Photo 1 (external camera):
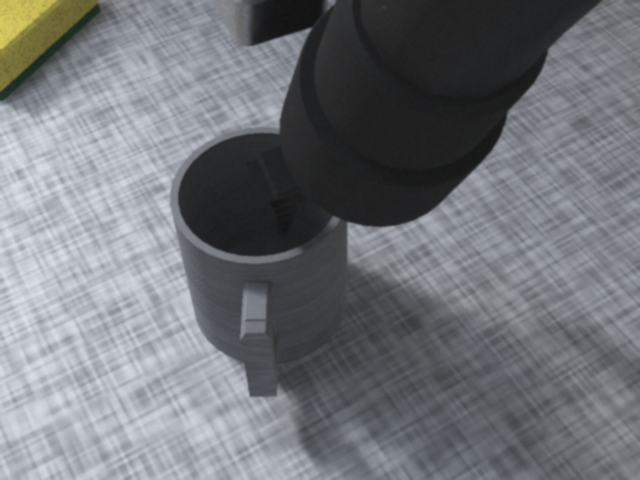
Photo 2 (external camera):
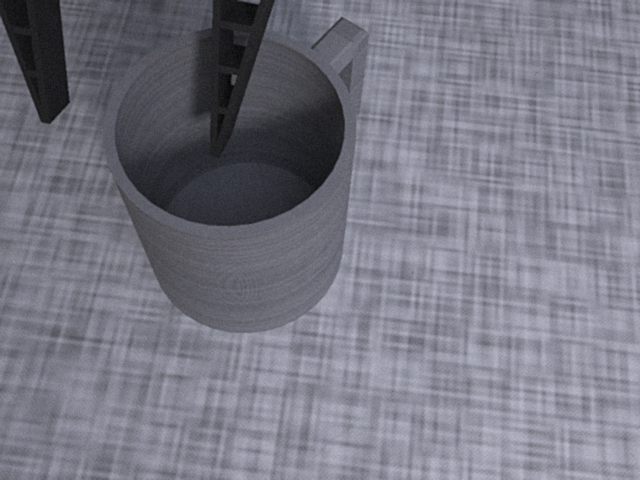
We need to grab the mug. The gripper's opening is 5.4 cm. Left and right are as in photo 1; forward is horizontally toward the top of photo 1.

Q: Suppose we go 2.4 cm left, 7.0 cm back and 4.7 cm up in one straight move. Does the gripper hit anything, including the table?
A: Yes
